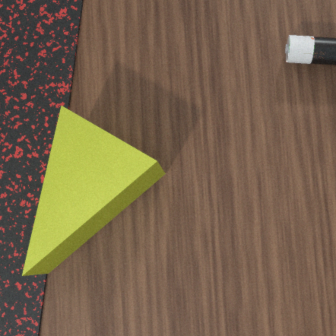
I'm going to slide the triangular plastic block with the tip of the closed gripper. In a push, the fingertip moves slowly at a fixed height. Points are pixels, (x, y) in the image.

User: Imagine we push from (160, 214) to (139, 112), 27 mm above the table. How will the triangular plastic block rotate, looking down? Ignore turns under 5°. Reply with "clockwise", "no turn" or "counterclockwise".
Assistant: counterclockwise
